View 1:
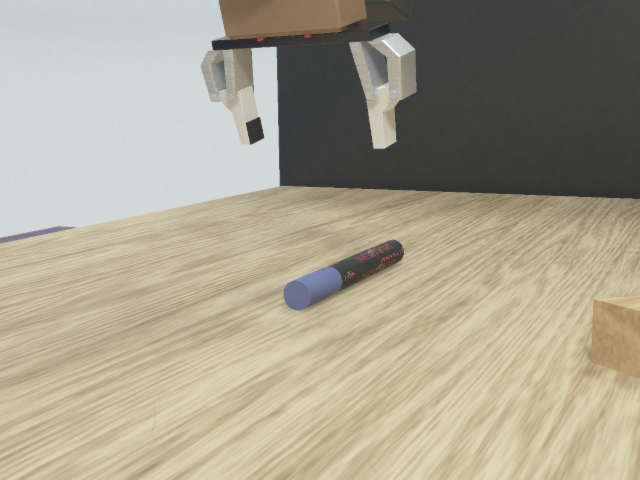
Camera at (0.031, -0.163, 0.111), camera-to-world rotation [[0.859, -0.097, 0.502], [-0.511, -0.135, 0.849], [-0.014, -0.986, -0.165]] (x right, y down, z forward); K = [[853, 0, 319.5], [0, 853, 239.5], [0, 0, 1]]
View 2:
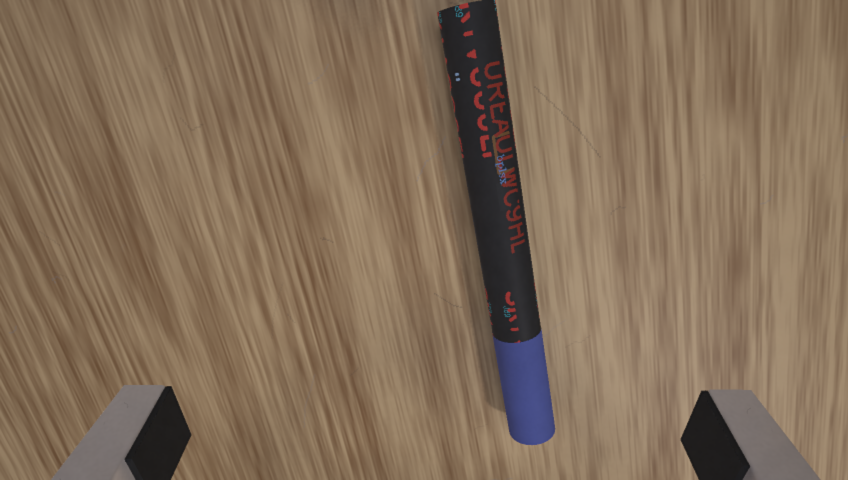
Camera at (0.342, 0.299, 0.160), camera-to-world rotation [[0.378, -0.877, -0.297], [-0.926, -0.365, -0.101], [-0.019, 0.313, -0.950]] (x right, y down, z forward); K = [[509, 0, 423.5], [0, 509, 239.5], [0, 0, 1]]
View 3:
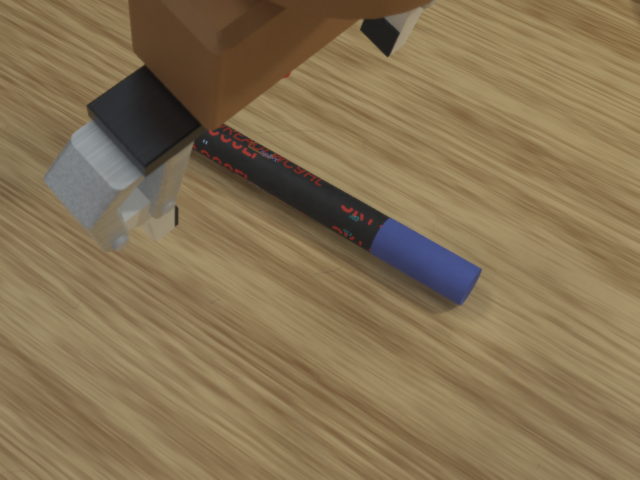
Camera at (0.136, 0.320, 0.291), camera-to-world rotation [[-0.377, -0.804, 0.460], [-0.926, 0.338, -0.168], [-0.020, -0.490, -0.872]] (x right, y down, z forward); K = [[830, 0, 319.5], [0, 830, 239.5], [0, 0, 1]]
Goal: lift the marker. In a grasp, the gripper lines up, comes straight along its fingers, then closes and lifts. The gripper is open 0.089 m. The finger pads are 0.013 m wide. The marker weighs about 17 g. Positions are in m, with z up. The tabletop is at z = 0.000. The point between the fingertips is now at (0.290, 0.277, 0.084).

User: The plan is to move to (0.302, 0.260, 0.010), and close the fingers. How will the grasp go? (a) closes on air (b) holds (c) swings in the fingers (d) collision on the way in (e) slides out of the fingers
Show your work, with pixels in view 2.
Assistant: Open fingertips: (357, 247) and (644, 248)
Their height above the table: 0.010 m
Way in: clear.
The fingers overlap it by 0.008 m from their tips.
Width at the pads: 0.017 m
Once gripped, the pads press on it about 20° from head-on.
Weight: about 17 g
Center of mass: (503, 247)
The pads can hold that.
Answer: b
